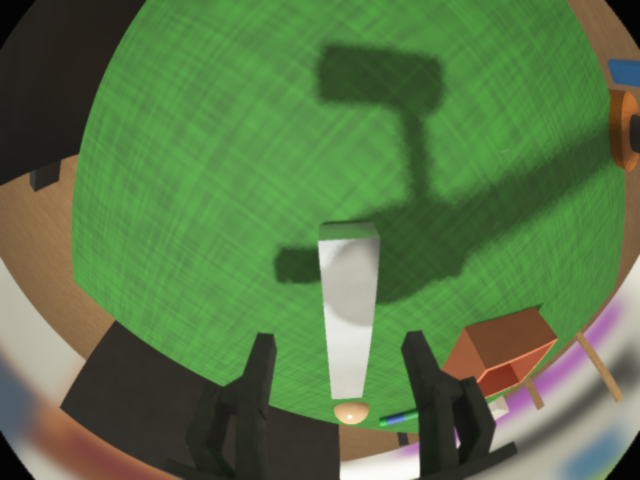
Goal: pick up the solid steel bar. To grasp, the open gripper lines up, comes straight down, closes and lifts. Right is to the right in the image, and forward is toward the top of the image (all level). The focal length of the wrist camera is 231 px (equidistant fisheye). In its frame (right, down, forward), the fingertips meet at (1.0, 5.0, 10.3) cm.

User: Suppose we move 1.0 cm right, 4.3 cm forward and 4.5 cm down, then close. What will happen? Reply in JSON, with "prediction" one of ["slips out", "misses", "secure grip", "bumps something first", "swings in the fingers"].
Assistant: {"prediction": "swings in the fingers"}
